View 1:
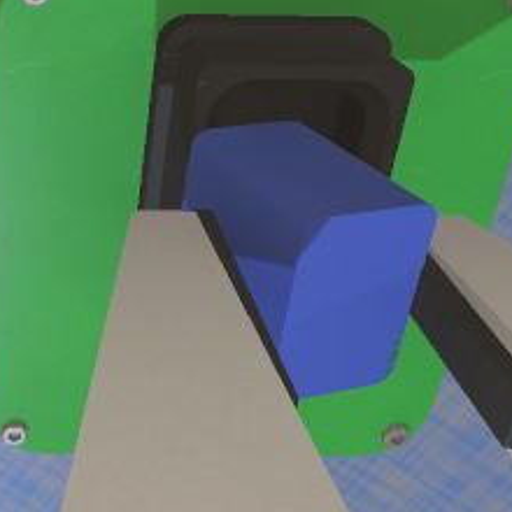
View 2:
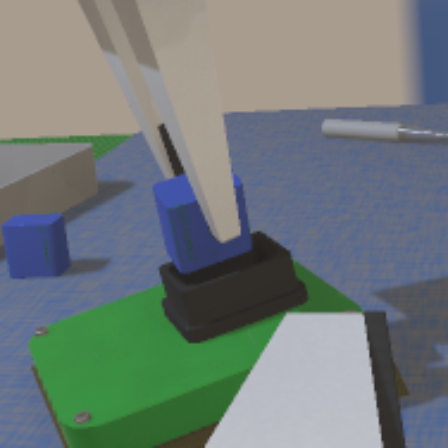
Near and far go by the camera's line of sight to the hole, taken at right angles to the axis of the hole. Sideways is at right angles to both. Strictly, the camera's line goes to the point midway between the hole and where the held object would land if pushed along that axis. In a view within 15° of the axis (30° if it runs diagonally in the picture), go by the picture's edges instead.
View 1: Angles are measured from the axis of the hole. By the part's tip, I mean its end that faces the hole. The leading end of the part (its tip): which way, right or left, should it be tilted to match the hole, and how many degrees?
Right, 12°

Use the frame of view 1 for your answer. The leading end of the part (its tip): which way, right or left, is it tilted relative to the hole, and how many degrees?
Left, 12°

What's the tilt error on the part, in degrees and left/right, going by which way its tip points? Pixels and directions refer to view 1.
12° left

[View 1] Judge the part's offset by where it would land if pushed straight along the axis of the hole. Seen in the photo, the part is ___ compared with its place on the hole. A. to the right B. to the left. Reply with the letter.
B

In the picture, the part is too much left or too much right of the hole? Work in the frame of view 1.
Too much left

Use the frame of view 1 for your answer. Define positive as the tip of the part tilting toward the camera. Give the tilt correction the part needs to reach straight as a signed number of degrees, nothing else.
-10

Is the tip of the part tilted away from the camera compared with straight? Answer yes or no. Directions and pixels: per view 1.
no

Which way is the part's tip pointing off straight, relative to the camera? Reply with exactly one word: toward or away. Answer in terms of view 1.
toward
